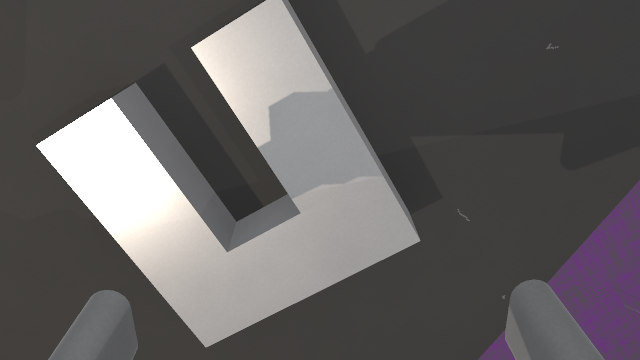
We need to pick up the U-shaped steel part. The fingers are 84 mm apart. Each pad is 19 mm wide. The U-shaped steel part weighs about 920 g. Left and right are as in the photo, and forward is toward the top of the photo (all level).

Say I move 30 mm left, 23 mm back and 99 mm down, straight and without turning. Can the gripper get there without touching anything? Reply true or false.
false
